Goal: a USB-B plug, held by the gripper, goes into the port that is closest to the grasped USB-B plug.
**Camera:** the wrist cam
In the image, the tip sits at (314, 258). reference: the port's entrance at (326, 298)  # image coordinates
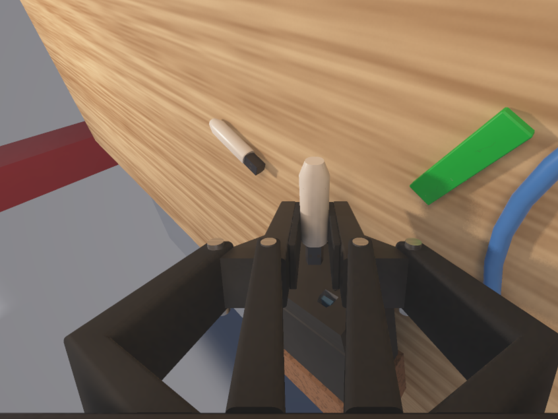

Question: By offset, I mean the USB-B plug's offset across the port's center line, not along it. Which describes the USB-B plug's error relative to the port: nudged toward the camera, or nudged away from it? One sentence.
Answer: It's nudged away from the camera.
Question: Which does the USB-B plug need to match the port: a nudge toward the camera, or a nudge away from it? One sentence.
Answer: It needs a nudge toward the camera.
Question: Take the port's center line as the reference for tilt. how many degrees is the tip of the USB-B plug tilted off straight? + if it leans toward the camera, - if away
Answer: -6.2°
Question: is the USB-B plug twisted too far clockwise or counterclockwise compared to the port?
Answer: counterclockwise
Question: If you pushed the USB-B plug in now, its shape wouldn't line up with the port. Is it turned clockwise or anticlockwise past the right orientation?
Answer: It's turned anticlockwise past it.
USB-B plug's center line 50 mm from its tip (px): (314, 161)
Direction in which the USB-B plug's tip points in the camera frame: [0.00, 0.85, 0.53]
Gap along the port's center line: 25.0 mm
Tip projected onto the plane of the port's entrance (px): (324, 296)
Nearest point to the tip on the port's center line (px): (317, 261)
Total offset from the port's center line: 2.1 mm
